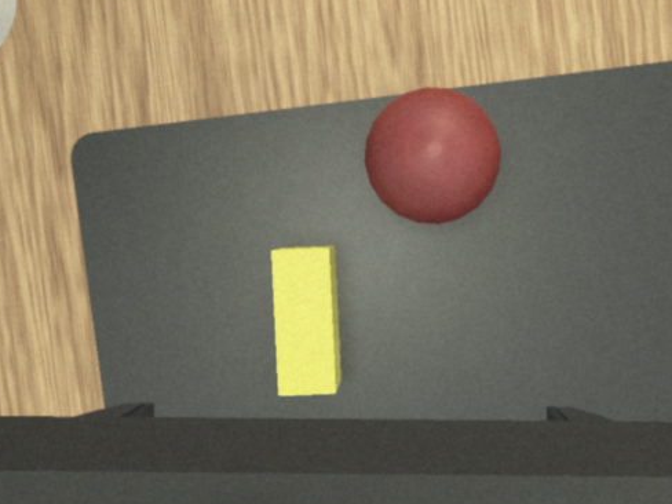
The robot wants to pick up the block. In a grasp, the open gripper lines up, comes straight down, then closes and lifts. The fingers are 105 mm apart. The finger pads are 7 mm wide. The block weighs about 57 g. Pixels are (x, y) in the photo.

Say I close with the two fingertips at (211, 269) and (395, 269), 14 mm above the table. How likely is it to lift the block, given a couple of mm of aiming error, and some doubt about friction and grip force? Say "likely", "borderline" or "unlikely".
likely
